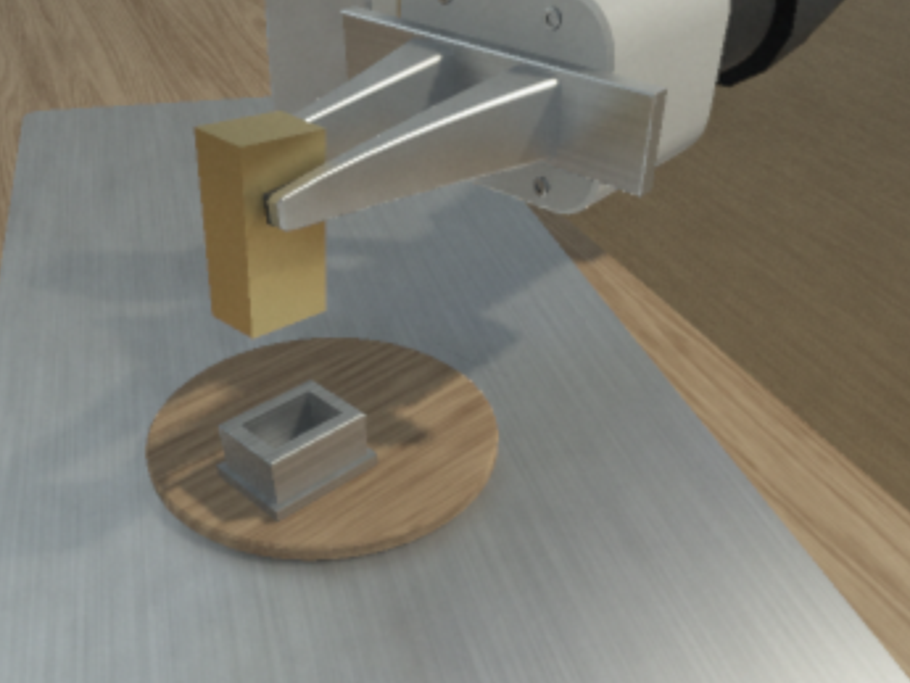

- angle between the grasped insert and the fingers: 83°
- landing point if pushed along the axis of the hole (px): [286, 427]
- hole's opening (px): [292, 418]
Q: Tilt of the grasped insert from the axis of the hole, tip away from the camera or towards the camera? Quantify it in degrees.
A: towards, 2°
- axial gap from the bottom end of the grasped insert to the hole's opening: 33 mm
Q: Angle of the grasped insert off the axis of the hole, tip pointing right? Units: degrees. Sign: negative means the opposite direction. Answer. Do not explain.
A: -5
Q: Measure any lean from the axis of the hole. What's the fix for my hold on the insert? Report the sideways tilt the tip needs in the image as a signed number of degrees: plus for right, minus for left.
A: 5°
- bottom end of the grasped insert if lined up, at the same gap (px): [276, 304]
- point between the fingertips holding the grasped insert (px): [240, 200]
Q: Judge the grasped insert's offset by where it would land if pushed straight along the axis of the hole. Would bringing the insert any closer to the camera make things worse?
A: Yes
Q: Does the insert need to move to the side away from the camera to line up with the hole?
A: Yes
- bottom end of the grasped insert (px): [270, 313]
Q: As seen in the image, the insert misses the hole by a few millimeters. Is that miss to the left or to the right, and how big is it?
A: To the left, 2 mm
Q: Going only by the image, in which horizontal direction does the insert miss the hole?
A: Leftward
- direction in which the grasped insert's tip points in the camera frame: [-0.11, 0.74, 0.67]
